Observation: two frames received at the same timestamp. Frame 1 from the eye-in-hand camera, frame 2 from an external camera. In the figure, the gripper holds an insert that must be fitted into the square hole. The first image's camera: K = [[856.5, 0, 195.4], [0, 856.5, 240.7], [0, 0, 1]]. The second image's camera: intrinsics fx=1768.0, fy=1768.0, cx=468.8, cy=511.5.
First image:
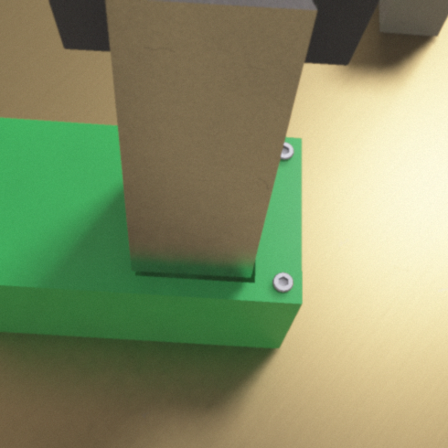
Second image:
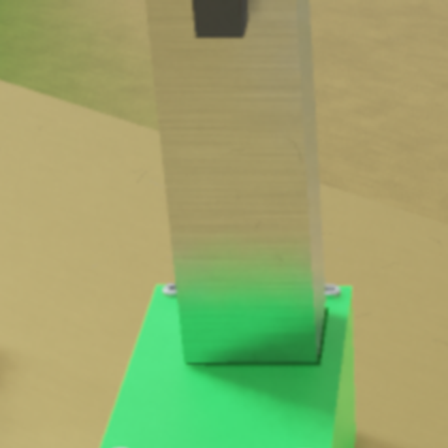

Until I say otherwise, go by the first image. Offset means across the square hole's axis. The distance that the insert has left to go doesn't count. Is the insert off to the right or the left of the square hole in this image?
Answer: The left
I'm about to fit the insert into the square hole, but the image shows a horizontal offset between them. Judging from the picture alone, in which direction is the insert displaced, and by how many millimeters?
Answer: Left, 1.3 mm.
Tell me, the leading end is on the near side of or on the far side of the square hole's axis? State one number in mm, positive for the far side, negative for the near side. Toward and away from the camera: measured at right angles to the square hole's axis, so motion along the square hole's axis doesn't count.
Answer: 0.3
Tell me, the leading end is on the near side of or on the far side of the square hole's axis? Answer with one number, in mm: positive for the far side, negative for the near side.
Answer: 0.3
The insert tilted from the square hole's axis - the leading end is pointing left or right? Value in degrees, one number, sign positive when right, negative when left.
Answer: 1
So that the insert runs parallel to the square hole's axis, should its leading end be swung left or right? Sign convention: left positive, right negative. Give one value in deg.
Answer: 1
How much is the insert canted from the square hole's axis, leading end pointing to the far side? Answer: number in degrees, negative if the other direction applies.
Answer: -1
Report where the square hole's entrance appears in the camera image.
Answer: (198, 224)
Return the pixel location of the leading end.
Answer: (193, 222)
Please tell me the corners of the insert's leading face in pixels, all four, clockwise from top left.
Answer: (144, 172), (248, 177), (246, 274), (136, 268)
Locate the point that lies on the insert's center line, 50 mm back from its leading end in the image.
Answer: (200, 128)
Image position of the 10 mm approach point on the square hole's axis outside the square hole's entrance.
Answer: (200, 209)
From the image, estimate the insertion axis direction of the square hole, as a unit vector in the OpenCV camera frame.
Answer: [-0.05, 0.39, 0.92]
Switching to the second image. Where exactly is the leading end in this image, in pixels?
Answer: (257, 335)
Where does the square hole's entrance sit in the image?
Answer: (259, 335)
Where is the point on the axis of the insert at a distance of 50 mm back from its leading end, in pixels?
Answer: (242, 146)
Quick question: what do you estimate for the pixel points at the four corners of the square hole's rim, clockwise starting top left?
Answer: (202, 306), (329, 307), (320, 366), (185, 365)
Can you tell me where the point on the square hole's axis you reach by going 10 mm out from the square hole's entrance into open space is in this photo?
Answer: (257, 299)
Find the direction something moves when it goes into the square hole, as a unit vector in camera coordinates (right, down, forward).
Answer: [-0.01, 0.85, 0.53]
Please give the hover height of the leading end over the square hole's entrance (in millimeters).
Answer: 0.7 mm
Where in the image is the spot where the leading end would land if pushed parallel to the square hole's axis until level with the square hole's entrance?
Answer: (257, 337)
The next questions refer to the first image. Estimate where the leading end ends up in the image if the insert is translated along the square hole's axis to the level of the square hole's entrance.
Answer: (193, 223)
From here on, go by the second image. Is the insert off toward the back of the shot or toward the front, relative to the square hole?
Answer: Toward the front
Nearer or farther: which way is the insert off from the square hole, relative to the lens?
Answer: Nearer
